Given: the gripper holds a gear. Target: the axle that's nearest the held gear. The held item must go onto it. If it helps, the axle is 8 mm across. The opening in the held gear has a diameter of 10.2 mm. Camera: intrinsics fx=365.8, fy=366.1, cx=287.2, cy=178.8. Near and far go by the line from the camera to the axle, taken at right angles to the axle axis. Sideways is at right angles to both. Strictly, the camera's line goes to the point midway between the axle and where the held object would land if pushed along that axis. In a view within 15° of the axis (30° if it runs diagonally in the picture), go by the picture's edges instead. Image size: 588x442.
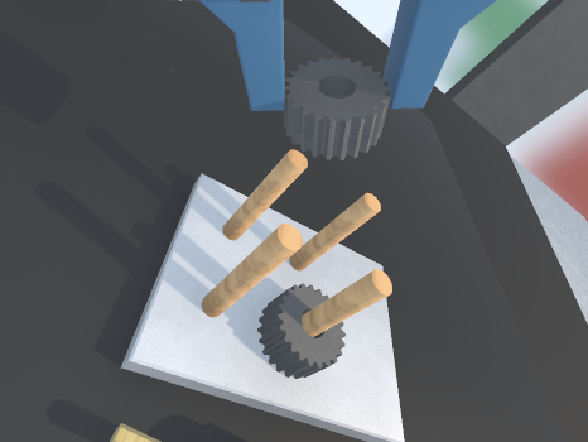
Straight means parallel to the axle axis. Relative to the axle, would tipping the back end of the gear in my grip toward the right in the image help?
Yes

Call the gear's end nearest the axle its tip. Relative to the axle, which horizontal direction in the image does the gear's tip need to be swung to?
Left

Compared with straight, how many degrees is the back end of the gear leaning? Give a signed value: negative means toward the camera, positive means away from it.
-22°

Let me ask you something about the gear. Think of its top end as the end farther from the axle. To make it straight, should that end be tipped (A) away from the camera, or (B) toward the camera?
A
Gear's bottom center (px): (332, 124)
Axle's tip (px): (298, 159)
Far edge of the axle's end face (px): (302, 154)
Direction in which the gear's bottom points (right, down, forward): [0.01, 0.64, 0.77]
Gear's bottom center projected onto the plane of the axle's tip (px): (298, 161)
